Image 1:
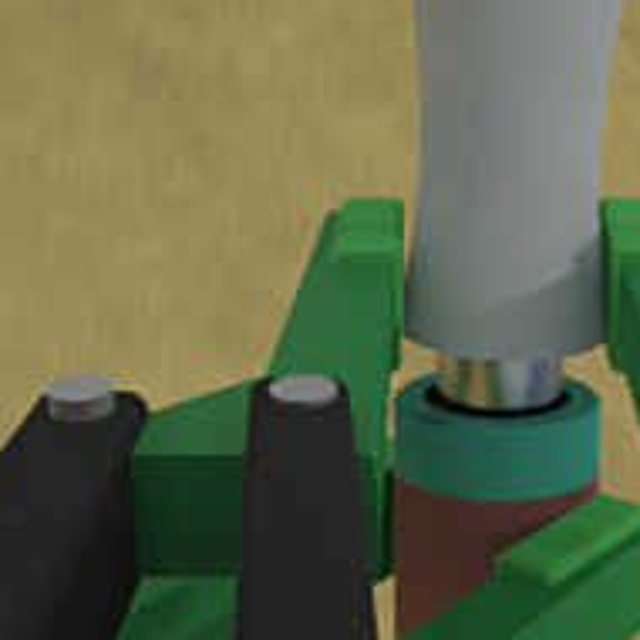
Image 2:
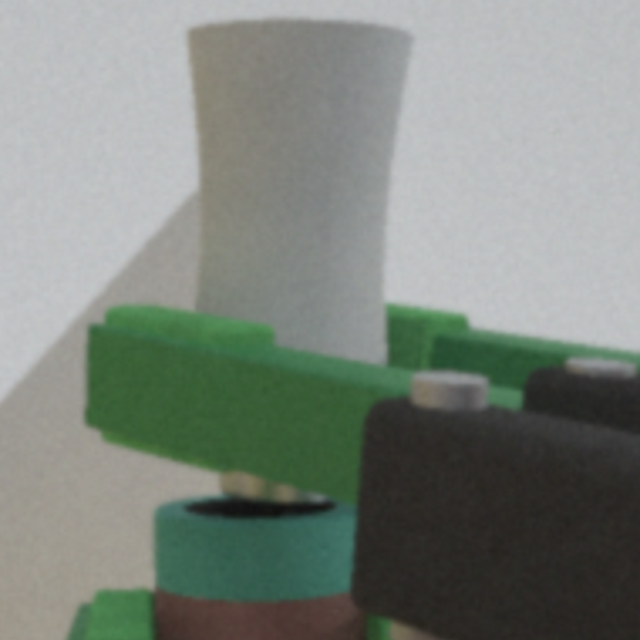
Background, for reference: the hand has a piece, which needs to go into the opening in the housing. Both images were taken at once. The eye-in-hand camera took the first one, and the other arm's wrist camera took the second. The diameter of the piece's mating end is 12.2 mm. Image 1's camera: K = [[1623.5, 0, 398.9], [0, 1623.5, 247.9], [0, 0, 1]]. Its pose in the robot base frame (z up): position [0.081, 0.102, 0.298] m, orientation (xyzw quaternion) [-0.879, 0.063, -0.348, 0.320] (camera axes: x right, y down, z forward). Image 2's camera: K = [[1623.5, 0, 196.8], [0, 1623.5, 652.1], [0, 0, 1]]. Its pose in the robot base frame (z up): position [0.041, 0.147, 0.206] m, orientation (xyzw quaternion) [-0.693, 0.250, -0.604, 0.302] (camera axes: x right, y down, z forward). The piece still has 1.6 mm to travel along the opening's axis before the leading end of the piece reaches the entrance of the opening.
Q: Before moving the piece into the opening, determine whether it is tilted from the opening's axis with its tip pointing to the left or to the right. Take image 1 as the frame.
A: left
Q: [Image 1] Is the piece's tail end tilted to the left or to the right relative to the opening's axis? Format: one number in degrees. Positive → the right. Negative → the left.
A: 2.0
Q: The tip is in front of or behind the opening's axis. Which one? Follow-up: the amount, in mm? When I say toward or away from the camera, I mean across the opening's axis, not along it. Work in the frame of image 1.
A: in front, 3.1 mm
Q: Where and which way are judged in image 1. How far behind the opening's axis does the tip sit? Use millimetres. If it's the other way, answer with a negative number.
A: -3.1
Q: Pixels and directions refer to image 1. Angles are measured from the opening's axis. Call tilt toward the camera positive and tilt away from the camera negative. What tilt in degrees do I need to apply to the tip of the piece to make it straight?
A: +1.6°
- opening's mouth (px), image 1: (496, 395)
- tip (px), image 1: (498, 389)
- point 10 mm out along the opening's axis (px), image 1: (497, 296)
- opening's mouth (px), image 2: (260, 506)
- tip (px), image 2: (283, 492)
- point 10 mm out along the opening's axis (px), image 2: (258, 400)
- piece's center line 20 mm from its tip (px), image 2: (291, 272)
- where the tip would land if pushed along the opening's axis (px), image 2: (283, 509)
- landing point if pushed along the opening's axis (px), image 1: (498, 405)
